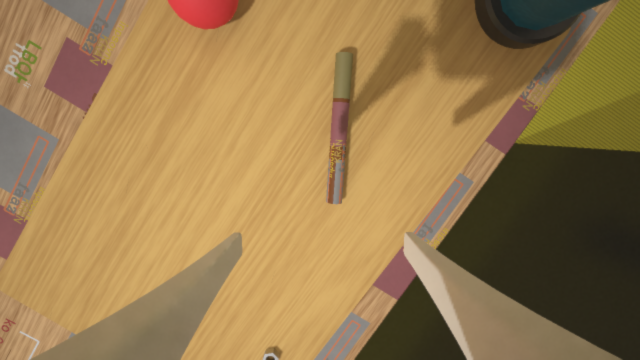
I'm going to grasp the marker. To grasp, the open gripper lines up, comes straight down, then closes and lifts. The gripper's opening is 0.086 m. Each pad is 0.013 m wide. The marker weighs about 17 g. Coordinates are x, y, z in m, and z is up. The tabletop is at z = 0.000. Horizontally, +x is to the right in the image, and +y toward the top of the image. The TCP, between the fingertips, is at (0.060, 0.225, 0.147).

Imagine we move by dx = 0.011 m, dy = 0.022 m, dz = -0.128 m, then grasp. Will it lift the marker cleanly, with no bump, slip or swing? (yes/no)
no
